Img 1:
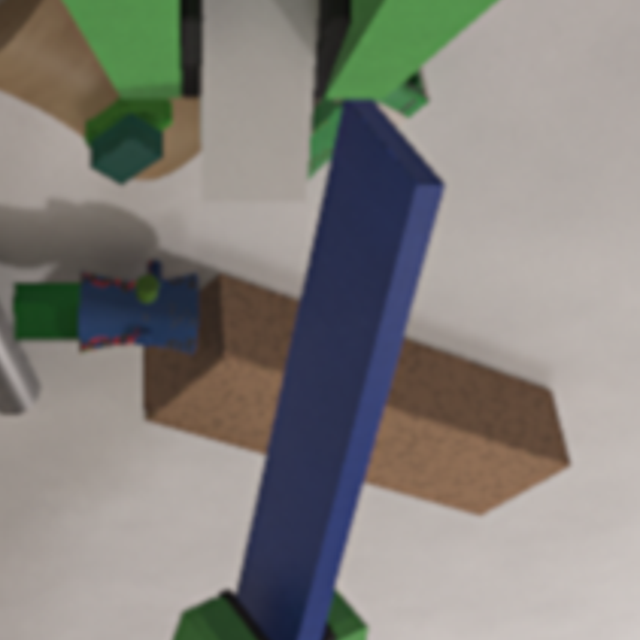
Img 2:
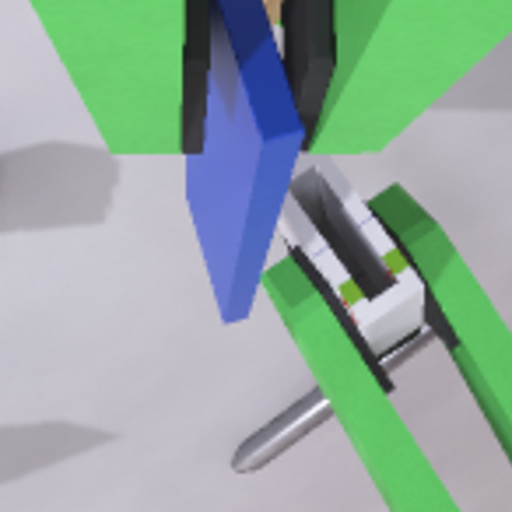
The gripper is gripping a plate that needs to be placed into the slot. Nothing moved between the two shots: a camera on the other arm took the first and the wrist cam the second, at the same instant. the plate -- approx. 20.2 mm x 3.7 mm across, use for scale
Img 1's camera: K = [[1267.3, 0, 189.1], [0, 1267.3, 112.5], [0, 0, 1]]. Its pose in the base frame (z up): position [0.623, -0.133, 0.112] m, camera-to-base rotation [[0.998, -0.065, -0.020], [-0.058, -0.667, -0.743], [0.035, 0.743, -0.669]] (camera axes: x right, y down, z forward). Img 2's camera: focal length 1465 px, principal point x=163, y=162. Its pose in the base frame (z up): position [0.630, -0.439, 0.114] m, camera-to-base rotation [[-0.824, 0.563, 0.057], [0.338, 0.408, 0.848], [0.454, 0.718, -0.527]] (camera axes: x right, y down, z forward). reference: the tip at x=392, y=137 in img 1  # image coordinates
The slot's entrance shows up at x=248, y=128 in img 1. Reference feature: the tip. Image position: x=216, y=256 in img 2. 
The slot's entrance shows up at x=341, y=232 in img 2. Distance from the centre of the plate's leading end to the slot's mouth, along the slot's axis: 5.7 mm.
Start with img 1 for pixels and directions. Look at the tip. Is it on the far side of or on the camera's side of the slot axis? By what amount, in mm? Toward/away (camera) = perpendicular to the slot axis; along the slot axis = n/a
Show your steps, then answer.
Img 1: tip at x=392, y=137, slot at x=248, y=128
Img 2: tip at x=216, y=256, slot at x=341, y=232
Let g be the gap along the axis, d the offset away from img 1's camera, and s the offset to the right in img 1
s ≈ 16.5 mm
In img 1 it looks 0.5 mm out along the axis: 0.83 g - 0.56 d + 0.04 s = 0.5
In img 2 it looks 0.2 mm out along the axis: 0.21 g + 0.84 d - 0.5 s = 0.2
Solving: g = 5.6 mm, d = 8.6 mm
=> 8.6 mm to the far side

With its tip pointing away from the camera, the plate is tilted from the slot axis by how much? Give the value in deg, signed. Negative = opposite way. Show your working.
Tip at x=392, y=137
50 mm back along its center line: x=316, y=447
If it were straight, that would be at x=361, y=430
The difference has a component of 24.8 px towards the camera
At about 5.46 px/mm, that's 24.8 / 5.46 = 4.5 mm
Its back end leans asin(4.5 / 50) = 5° that way, so its tip points away from the camera
=> 5

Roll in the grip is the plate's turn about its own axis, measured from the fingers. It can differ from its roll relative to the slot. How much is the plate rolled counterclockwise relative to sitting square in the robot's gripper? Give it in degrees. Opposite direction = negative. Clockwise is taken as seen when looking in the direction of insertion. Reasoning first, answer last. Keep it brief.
Across its tip, its midline runs from x=378, y=137 to x=406, y=136
Square in the fingers, that would run from x=381, y=139 to x=404, y=134
So it's rolled about 16° counterclockwise
=> 16

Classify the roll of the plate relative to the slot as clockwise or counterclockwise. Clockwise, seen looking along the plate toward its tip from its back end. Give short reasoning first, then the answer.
Across its tip, its midline runs from x=378, y=137 to x=406, y=136
Matched to the slot, that would run from x=377, y=135 to x=408, y=138
So it's rolled about 17° clockwise
=> clockwise

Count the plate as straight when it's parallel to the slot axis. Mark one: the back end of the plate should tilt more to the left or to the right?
right

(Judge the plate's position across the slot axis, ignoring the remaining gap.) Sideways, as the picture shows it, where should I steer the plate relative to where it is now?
Further left

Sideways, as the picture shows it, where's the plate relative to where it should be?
Too far right
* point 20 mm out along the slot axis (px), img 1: x=244, y=265
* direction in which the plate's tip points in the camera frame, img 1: [0.13, -0.87, -0.48]
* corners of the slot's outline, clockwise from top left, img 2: x=284, y=185, x=314, y=164, x=399, y=282, x=368, y=302
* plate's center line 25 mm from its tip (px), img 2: x=221, y=217
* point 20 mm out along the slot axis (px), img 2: x=335, y=202
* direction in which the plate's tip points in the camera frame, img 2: [0.01, 0.26, 0.96]
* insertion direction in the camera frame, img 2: [0.16, 0.25, 0.95]
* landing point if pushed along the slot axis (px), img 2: x=220, y=263
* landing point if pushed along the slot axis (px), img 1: x=397, y=96
